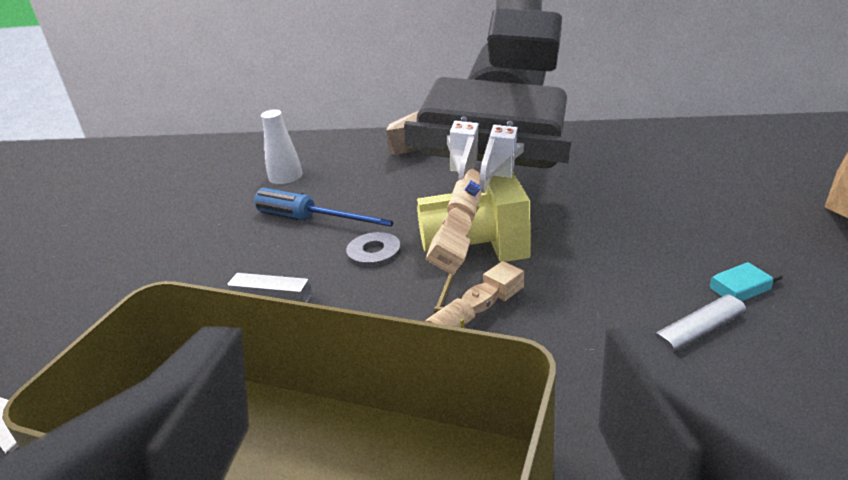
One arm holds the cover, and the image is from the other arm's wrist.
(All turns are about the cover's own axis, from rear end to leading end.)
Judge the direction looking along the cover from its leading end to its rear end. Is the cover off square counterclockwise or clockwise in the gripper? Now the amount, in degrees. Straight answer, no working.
Clockwise, 28.0°
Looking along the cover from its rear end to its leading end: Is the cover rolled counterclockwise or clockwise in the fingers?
Counterclockwise
